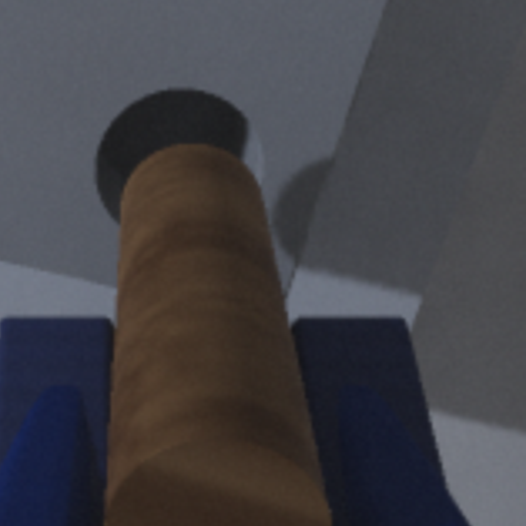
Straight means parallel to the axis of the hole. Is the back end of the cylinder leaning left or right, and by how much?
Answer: Left, 5.1°
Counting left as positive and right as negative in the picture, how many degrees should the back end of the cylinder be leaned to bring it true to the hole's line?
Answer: -5.1°
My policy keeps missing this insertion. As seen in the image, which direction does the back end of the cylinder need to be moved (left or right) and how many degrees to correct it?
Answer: Right, 5.1 degrees
